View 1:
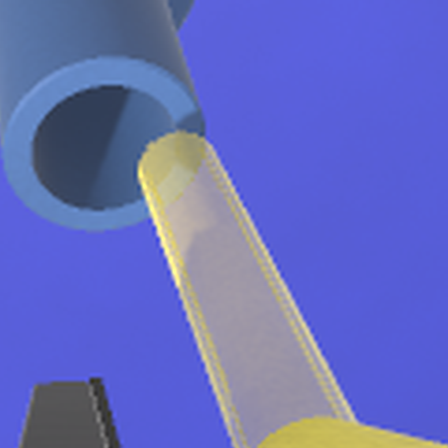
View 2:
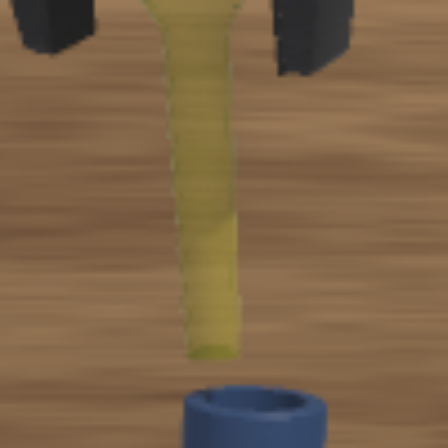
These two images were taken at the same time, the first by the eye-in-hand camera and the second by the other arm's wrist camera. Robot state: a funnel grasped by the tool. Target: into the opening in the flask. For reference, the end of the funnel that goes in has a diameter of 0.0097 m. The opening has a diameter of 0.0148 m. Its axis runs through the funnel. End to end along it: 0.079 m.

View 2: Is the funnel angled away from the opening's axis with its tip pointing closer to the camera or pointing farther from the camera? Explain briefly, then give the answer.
If it were straight, the funnel would be seen about 79° from end-on
It's seen about 78° from end-on
Its back end leans 79 - 78 = 1° closer to the camera, so its tip points farther from the camera
Final answer: Farther
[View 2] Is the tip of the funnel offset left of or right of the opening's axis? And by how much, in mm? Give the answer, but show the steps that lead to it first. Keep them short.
Tip at (212,355), opening at (255,400)
Gap along the axis ≈ 5.9 mm
Pushed straight in, it lands at (211,396)
Its miss has a component of 43.8 px left
Scale that way ≈ 7.02 px/mm
Offset = 43.8 / 7.02 = 6.2 mm
Final answer: Left, 6.2 mm
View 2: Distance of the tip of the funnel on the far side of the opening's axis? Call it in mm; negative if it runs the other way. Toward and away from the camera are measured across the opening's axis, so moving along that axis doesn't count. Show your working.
View 2: tip at (212,355), opening at (255,400)
View 1: tip at (177,167), opening at (104,149)
Let g be the gap along the axis, d the offset away from view 2's camera, and s the offset to the right in view 2
s ≈ -6.2 mm
In view 2 it looks 6.1 mm out along the axis: 0.98 g + 0.21 d = 6.1
In view 1 it looks 3.3 mm out along the axis: 0.55 g + 0.81 d + 0.2 s = 3.3
Solving: g = 5.9 mm, d = 1.6 mm
Final answer: 1.6
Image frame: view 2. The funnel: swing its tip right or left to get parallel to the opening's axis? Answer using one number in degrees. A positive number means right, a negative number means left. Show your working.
Tip at (212,355)
30 mm back along its center line: (202,145)
If it were straight, that would be at (219,145)
The difference has a component of 16.8 px left
At about 7.2 px/mm, that's 16.8 / 7.2 = 2.3 mm
Its back end leans asin(2.3 / 30) = 4° that way, so its tip points right
Final answer: -4
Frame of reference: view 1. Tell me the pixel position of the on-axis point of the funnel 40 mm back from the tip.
(285,415)
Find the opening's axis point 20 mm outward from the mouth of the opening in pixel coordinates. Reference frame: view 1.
(132,267)
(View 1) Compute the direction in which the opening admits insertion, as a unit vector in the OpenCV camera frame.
[-0.08, -0.66, 0.75]
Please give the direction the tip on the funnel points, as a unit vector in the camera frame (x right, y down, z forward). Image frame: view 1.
[-0.13, -0.61, 0.78]
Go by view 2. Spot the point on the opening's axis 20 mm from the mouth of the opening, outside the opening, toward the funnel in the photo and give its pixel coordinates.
(260,260)
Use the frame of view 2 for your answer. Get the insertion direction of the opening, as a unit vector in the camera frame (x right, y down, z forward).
[-0.02, 0.94, 0.33]
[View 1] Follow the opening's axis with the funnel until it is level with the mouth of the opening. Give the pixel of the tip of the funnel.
(167,134)
